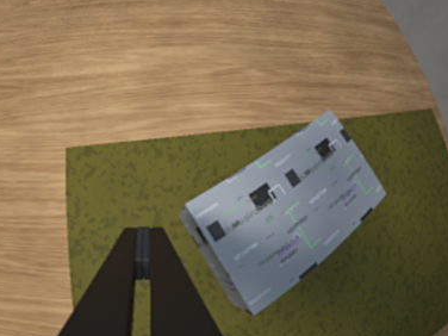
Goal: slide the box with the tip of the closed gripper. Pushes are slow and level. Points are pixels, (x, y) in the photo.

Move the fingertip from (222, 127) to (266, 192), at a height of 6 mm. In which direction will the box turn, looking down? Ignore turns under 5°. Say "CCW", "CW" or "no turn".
no turn
